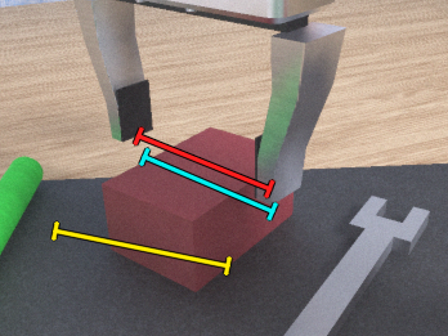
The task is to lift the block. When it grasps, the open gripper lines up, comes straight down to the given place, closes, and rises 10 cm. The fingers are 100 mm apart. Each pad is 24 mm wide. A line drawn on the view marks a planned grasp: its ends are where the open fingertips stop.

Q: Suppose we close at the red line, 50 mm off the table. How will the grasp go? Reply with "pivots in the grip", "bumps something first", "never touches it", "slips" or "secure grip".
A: never touches it
